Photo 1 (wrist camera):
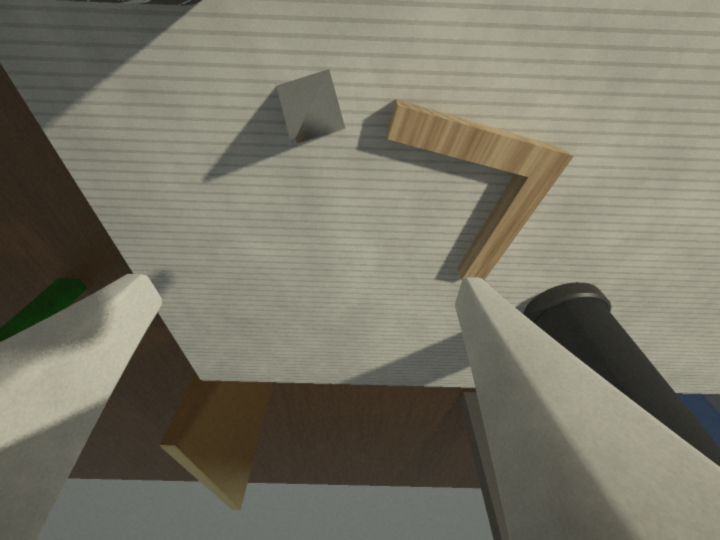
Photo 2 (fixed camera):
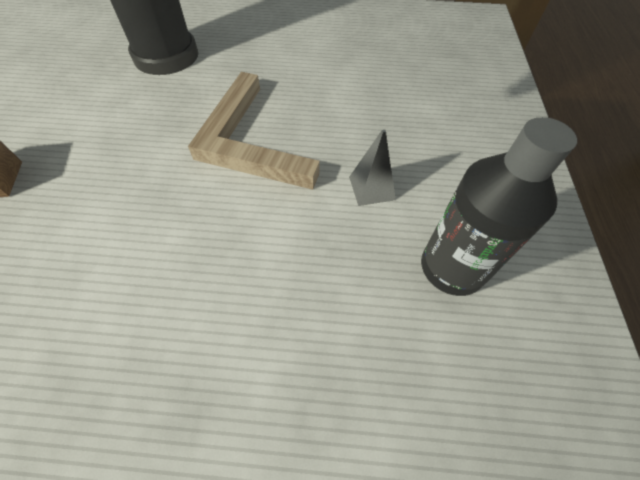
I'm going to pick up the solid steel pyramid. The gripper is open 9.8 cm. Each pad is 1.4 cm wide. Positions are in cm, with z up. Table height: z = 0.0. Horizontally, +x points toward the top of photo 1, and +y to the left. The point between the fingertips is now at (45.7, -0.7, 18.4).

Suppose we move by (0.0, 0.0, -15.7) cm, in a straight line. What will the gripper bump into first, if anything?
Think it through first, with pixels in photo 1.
Path of the gripper's tip: (306, 289) to (338, 136)
Height above the table: 18.4 cm to 2.7 cm
Nothing is in the way.
Answer: Nothing

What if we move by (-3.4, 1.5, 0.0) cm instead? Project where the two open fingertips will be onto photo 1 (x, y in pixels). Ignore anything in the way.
(157, 349) and (402, 352)

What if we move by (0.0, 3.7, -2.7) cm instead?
(99, 238) and (347, 241)
